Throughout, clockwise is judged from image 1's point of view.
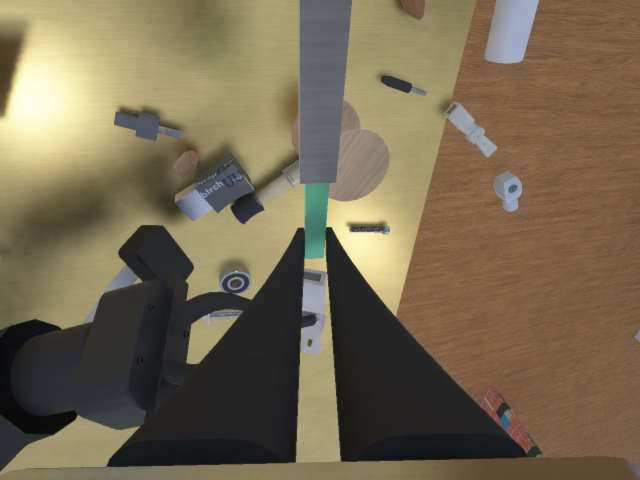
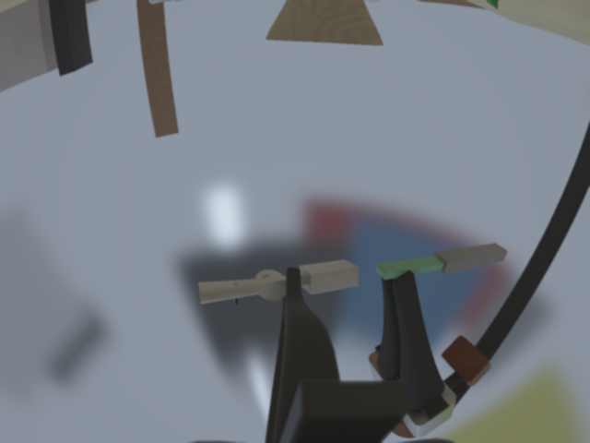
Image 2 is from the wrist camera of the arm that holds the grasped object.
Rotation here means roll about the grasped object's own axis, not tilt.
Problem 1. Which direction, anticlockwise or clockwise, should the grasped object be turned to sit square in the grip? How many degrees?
17° anticlockwise
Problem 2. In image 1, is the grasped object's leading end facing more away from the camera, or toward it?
Toward
